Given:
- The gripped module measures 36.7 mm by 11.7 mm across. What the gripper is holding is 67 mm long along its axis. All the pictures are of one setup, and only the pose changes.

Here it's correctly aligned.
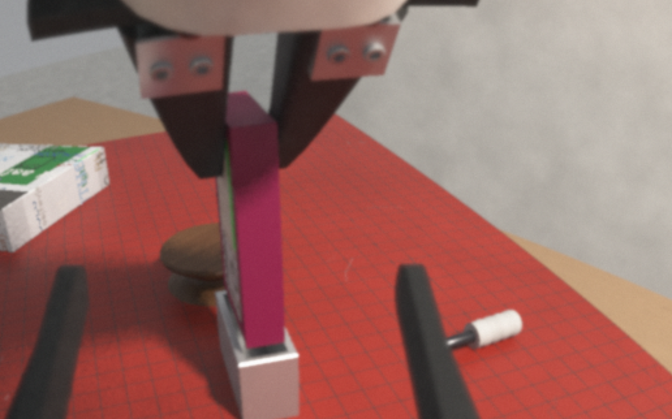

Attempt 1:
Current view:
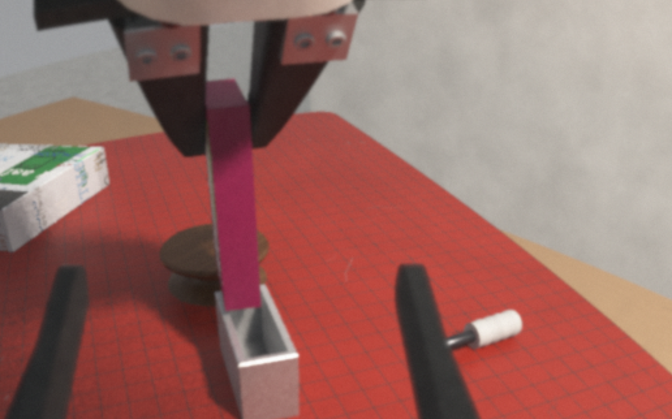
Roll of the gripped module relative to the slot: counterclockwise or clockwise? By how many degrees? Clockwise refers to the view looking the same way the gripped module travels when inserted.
Clockwise, 4°
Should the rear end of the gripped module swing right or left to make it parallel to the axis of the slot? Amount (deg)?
0°
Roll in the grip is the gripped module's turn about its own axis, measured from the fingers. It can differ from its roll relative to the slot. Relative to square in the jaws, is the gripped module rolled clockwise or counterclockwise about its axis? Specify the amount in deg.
Clockwise, 4°
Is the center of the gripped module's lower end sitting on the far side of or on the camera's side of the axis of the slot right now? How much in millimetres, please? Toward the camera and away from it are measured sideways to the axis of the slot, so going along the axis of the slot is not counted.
Far side, 22 mm
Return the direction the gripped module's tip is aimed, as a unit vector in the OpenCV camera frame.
[0.06, 0.83, 0.56]

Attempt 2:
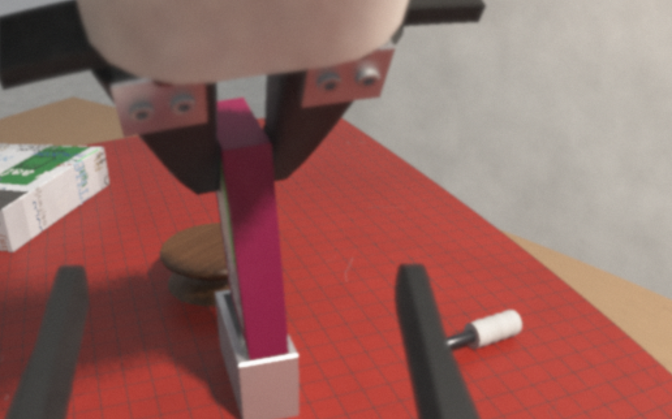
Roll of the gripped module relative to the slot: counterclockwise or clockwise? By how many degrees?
Clockwise, 2°
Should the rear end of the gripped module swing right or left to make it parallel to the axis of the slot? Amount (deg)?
Right, 3°
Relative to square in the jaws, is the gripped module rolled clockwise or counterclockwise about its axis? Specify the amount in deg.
0°
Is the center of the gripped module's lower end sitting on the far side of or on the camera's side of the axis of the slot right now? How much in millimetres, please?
Camera's side, 3 mm
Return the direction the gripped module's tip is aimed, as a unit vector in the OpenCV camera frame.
[0.11, 0.78, 0.62]

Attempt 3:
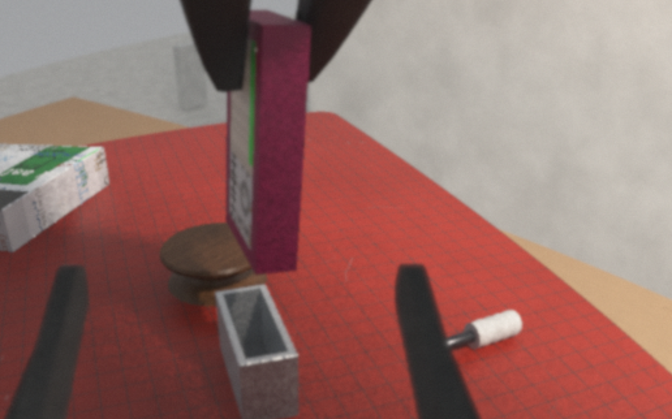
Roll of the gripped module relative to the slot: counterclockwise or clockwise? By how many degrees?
Counterclockwise, 3°
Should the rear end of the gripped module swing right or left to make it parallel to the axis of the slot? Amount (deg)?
Left, 5°
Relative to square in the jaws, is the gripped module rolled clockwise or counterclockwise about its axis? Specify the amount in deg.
0°
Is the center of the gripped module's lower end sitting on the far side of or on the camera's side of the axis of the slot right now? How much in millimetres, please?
Camera's side, 1 mm
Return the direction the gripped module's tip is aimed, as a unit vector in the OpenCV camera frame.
[-0.02, 0.84, 0.55]

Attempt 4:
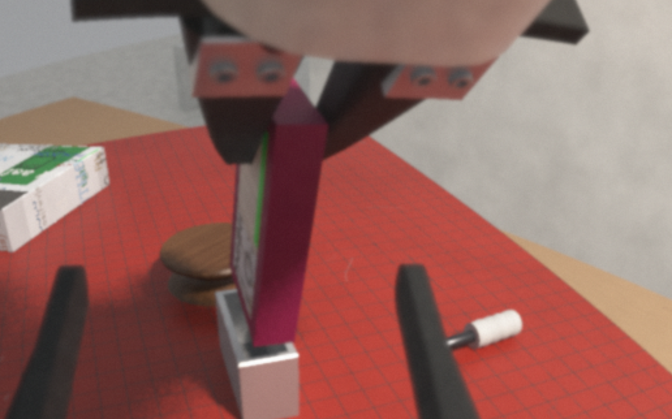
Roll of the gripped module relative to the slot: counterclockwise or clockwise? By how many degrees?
0°
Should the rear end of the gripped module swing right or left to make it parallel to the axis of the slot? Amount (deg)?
Left, 7°
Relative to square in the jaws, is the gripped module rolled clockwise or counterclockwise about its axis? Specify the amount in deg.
0°
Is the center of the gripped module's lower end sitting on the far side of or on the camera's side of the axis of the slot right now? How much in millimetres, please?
Camera's side, 8 mm
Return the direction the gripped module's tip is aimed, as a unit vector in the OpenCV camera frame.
[-0.06, 0.74, 0.67]

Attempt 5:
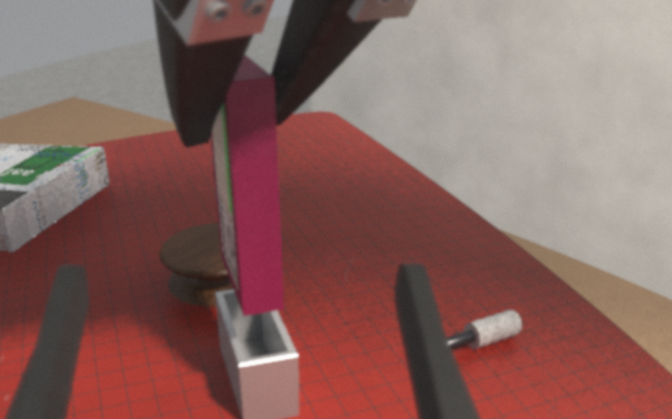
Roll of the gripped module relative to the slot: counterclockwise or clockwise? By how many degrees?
0°
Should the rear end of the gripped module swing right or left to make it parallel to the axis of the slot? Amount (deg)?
0°
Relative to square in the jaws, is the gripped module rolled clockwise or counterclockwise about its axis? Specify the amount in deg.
Clockwise, 20°
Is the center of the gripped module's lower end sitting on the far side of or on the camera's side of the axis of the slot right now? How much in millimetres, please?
0 mm
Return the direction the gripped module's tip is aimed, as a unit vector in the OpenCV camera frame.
[0.06, 0.83, 0.56]

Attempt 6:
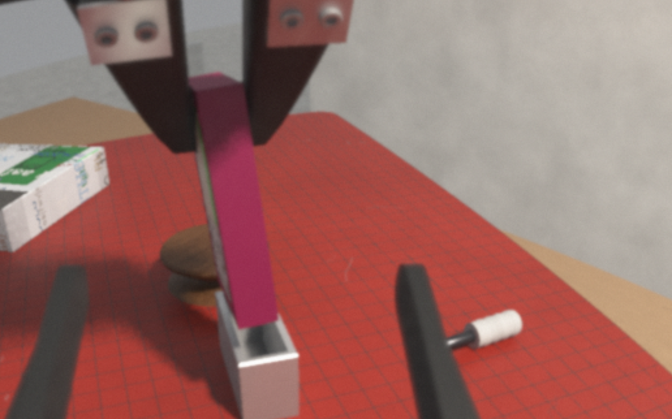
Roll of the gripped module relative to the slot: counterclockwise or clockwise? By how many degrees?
0°
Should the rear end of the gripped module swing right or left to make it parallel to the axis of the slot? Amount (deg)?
Right, 5°
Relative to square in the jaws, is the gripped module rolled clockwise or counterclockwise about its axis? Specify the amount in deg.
Counterclockwise, 5°
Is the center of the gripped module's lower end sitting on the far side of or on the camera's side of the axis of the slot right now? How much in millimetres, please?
Camera's side, 5 mm
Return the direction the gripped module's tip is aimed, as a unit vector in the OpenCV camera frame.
[0.15, 0.87, 0.47]

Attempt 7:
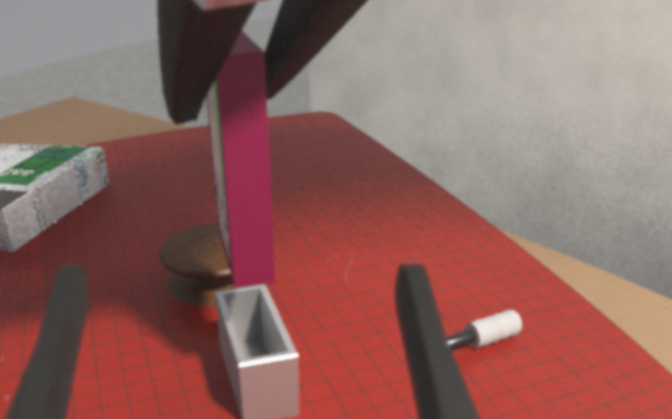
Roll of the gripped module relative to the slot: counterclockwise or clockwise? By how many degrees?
Clockwise, 2°
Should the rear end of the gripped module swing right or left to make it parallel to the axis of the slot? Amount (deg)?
0°
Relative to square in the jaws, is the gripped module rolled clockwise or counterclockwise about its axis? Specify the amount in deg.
Clockwise, 31°
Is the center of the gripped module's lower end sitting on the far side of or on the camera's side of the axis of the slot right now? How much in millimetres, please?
Far side, 5 mm
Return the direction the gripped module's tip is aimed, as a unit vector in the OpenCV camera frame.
[0.06, 0.81, 0.58]
